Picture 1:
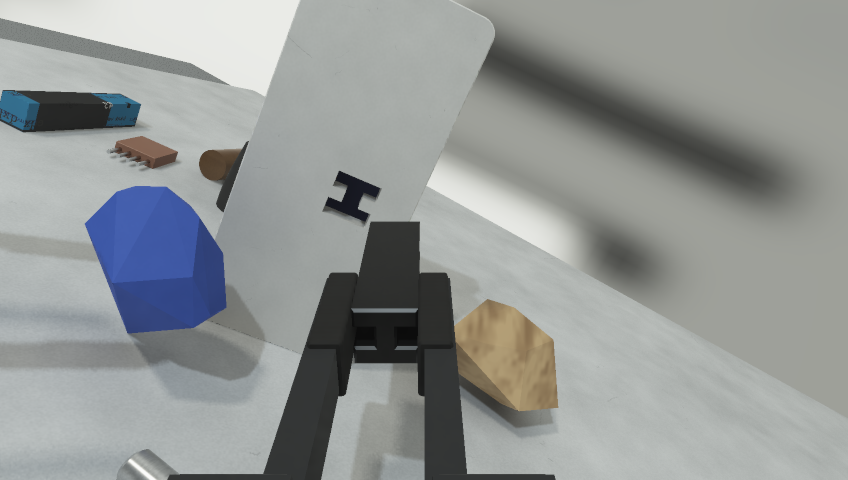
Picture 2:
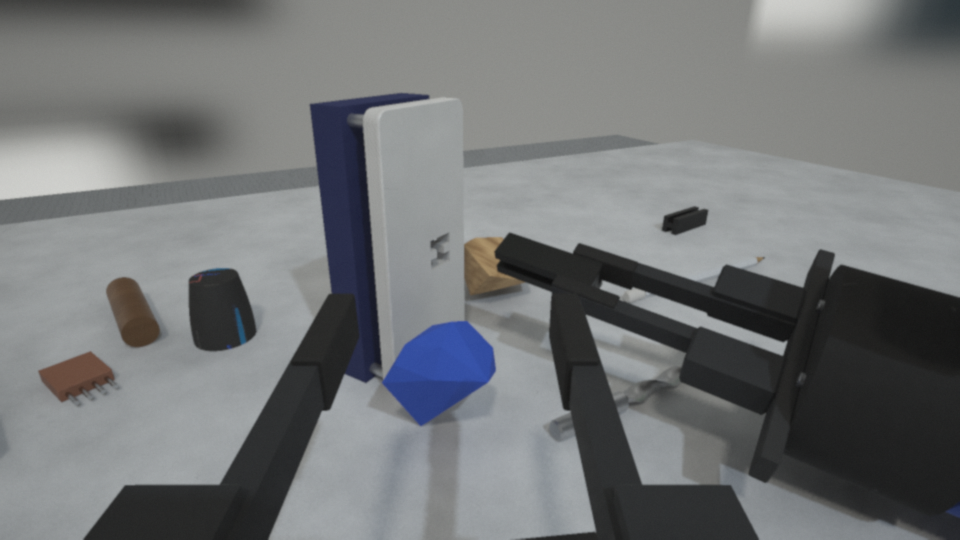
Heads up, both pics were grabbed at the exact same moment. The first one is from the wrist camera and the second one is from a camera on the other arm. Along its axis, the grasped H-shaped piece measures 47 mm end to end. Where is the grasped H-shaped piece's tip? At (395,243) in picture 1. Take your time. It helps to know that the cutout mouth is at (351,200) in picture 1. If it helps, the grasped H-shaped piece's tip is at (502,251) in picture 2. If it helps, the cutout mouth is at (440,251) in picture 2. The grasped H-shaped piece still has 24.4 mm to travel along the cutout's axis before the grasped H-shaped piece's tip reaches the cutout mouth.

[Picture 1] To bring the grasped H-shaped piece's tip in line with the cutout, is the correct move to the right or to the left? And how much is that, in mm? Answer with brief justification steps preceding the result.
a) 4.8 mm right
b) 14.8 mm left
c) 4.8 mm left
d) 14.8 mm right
Tip at (395,243), cutout at (351,200)
Gap along the axis ≈ 24.4 mm
Pushed straight in, it lands at (395,218)
Its miss has a component of 45.9 px to the right
Scale that way ≈ 3.11 px/mm
Offset = 45.9 / 3.11 = 14.8 mm
So: b
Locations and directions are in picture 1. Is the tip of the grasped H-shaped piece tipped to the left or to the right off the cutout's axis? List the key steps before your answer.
Tip at (395,243)
30 mm back along its center line: (389,297)
If it were straight, that would be at (395,285)
The difference has a component of 4.0 px to the left
At about 4.26 px/mm, that's 4.0 / 4.26 = 0.9 mm
Its rear end leans asin(0.9 / 30) = 2° that way, so its tip points to the right
So: Right
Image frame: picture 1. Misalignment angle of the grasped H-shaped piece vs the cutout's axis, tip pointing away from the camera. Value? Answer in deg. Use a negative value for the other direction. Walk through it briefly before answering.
If it were straight, the grasped H-shaped piece would be seen about 19° from end-on
It's seen about 25° from end-on
Its rear end leans 25 - 19 = 6° further from the camera, so its tip points nearer to the camera
So: -6
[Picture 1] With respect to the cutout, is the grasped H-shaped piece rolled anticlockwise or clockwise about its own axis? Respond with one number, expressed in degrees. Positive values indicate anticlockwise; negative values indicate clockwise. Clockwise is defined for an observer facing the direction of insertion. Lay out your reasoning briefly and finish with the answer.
Across its tip, its midline runs from (373,243) to (417,243)
Matched to the cutout, that would run from (375,234) to (415,251)
So it's rolled about 25° anticlockwise
So: 25
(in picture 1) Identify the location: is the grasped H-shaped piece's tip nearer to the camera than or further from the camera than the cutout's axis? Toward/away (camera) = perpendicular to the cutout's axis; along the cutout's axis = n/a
Further
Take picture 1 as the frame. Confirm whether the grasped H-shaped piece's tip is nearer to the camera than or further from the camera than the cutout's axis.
Further
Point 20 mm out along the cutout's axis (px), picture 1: (346,217)
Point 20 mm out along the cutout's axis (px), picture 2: (476,260)
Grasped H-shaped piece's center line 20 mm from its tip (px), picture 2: (540,265)
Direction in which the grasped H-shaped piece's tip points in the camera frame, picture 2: [-0.85, -0.31, 0.43]
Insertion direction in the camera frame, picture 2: [-0.85, -0.21, 0.48]
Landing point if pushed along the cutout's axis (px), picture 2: (459,241)
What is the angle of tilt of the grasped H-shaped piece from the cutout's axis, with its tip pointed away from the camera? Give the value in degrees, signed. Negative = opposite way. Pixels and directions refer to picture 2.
-3
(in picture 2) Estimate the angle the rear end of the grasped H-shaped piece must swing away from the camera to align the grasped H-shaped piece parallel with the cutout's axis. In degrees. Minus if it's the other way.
-3
